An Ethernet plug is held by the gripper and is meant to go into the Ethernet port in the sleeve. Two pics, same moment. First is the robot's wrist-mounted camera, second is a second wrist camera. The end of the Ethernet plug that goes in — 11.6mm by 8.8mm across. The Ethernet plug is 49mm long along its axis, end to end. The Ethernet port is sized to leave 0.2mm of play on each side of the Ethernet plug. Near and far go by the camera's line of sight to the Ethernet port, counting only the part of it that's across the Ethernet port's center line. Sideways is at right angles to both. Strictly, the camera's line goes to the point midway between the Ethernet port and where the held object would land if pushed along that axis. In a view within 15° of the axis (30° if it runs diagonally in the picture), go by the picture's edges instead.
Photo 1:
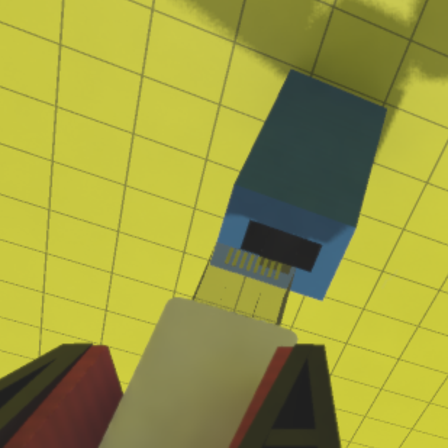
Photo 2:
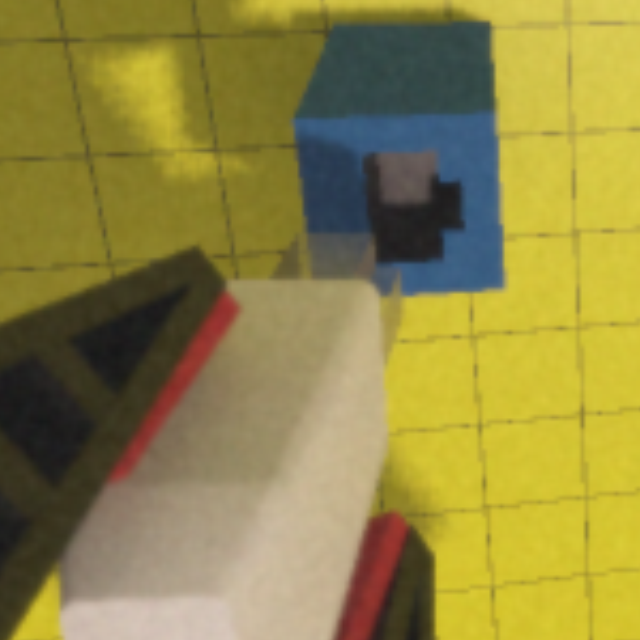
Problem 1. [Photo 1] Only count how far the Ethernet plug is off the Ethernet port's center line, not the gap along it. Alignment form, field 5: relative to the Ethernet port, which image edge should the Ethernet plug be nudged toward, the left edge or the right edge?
Right edge

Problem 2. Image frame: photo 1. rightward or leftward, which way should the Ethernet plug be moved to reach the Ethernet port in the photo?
rightward

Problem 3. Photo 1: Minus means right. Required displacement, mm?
-3.0 mm

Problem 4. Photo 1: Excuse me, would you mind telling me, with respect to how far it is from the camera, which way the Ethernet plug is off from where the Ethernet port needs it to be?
Too near the camera

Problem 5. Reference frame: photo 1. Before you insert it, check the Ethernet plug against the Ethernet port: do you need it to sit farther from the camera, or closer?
Farther

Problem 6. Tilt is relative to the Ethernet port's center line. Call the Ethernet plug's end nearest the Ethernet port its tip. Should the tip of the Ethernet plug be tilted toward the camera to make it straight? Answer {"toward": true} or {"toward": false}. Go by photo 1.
{"toward": true}

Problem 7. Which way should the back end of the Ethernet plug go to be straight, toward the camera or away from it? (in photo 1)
Away from the camera, by 5°.

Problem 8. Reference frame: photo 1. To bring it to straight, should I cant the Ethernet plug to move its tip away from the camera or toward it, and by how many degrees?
Tip toward the camera, 5°

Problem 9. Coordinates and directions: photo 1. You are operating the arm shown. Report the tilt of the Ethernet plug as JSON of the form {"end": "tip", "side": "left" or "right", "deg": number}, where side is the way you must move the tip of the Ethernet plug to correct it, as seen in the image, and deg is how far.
{"end": "tip", "side": "right", "deg": 2}
